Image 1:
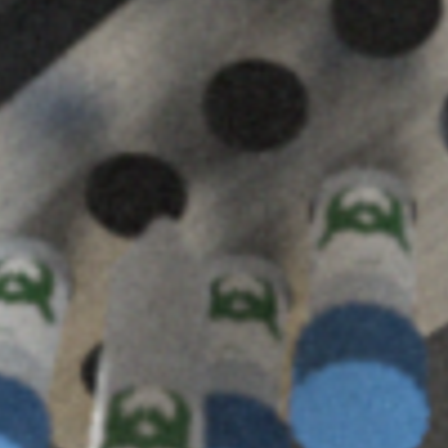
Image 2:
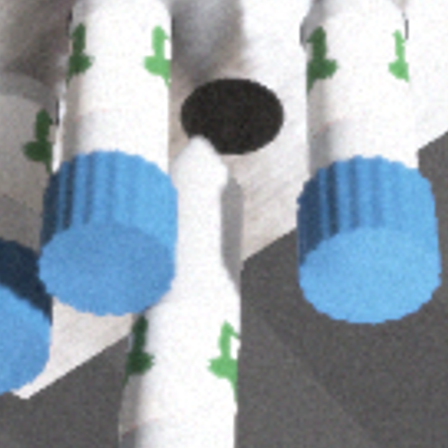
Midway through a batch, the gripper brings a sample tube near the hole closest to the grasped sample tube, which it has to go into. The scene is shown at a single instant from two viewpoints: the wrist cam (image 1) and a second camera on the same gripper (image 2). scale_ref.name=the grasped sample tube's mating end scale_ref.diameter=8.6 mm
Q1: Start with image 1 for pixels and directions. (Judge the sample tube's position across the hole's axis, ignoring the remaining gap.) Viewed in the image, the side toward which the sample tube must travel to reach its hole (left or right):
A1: Left

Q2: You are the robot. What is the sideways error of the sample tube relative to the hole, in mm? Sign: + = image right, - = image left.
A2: +3.0 mm

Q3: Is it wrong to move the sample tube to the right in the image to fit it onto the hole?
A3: Yes

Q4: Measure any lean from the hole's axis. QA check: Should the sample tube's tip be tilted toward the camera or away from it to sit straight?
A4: The tip should be tilted 5° away from the camera.

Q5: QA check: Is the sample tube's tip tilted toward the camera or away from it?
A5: The tip is tilted 5° toward the camera.

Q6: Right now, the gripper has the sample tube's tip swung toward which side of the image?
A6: Left

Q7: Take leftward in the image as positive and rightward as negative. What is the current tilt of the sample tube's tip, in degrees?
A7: 3°

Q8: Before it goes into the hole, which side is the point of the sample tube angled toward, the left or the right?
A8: It's angled toward the left.
